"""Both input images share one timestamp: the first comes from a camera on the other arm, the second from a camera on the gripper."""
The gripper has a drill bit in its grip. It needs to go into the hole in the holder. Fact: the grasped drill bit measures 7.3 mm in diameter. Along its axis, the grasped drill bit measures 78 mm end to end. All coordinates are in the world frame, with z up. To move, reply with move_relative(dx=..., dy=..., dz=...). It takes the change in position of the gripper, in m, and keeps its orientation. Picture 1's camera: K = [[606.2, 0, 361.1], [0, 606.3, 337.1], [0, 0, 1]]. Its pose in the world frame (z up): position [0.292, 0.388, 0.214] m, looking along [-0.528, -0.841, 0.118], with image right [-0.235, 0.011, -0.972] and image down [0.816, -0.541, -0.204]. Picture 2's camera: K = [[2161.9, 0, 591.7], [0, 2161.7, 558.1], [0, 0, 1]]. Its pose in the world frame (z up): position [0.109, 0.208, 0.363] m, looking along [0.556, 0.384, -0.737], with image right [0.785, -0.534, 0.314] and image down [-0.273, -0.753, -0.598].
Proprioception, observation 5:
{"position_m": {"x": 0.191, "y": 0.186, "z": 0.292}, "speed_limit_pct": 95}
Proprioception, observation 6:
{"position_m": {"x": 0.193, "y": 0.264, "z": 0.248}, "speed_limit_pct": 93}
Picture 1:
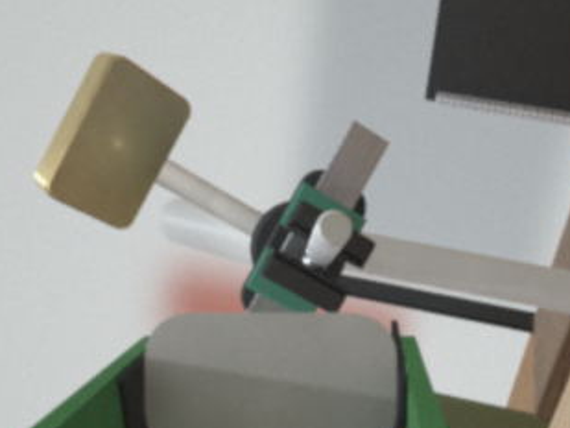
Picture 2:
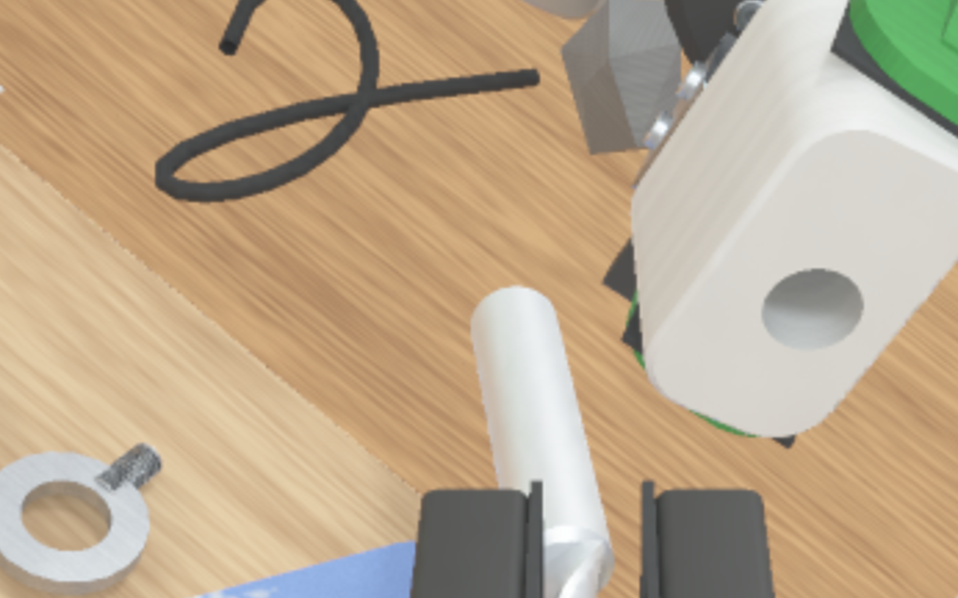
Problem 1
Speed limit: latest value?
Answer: 93%
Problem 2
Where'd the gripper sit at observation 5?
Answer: {"x": 0.191, "y": 0.186, "z": 0.292}
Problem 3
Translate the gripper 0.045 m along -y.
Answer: move_relative(dx=0.000, dy=-0.045, dz=0.000)
